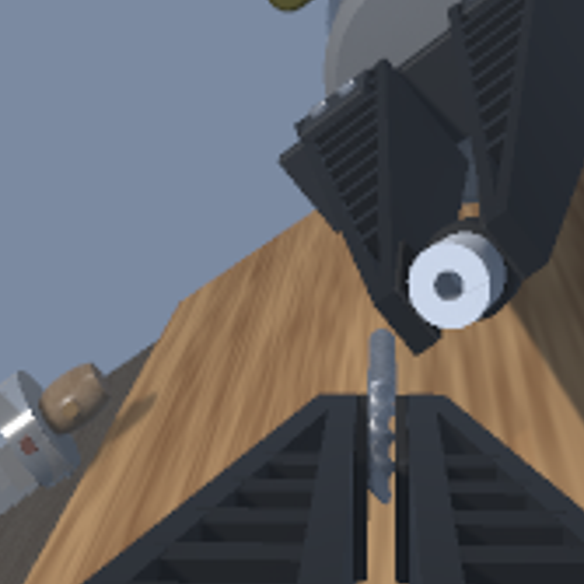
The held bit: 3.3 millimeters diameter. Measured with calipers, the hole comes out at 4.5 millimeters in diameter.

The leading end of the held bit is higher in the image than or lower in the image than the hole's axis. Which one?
Lower

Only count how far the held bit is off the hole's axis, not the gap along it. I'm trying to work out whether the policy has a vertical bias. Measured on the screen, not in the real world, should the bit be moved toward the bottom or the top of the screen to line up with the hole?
Top

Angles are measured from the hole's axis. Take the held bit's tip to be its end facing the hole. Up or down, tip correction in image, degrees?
Down 4.2°

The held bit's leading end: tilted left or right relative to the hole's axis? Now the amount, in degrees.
14.3° left
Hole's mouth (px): (448, 285)
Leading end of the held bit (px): (382, 341)
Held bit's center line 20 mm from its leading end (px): (382, 389)
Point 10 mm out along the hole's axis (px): (434, 296)
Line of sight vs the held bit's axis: 15.1°
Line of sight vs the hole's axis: 14.6°

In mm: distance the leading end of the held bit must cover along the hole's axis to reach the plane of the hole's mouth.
Unclear from nearly end-on: about 14 to 37 mm. A side view would settle it.
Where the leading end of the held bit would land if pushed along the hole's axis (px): (433, 302)
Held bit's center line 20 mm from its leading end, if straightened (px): (338, 375)
